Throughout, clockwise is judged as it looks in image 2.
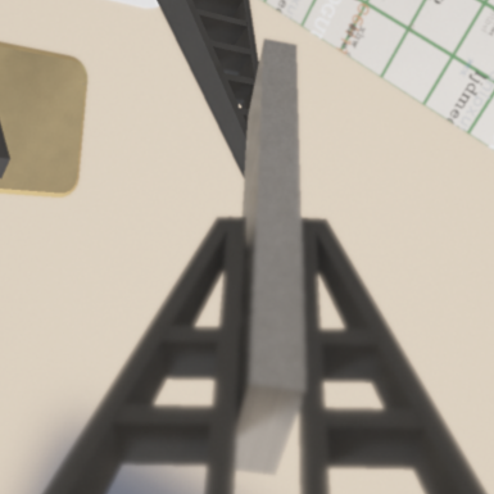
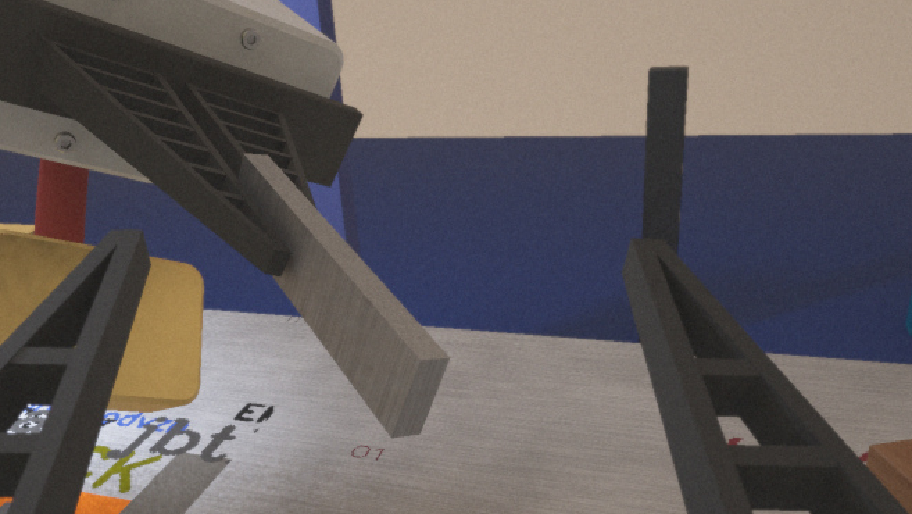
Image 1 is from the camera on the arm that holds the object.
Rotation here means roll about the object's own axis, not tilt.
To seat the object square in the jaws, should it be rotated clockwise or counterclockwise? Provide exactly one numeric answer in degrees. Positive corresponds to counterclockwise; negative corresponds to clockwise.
-10
